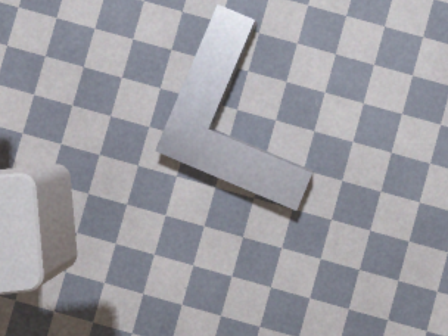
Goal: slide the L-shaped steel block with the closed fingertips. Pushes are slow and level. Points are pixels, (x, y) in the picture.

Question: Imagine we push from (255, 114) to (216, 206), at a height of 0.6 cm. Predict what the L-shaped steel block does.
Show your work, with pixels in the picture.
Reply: In the picture, it goes mostly down.
The center of mass is at (226, 119).
The push's line passes right of the center of mass.
Pushing down, right of the center of mass, turns it clockwise.
Answer: It slides, and turns clockwise by about 20° (seen from above).
